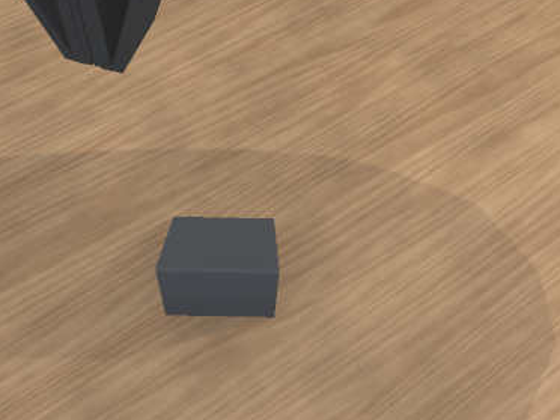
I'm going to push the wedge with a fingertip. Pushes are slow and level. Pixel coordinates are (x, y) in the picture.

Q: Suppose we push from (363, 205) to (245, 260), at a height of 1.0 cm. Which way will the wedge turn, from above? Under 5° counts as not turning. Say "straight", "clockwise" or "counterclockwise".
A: straight
